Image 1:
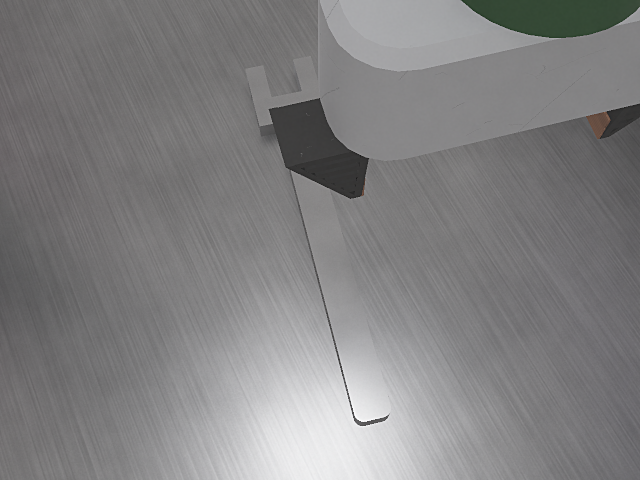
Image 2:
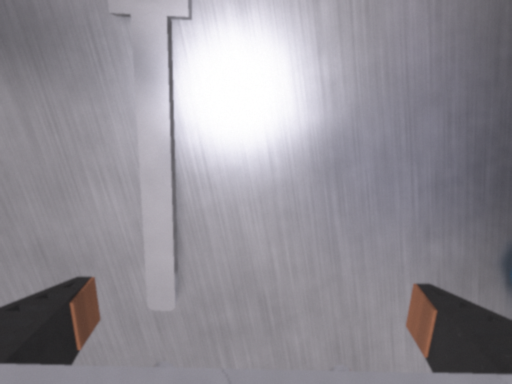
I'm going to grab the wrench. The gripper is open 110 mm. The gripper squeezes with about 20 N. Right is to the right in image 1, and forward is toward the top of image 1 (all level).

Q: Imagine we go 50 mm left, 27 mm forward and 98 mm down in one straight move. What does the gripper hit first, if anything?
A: Nothing
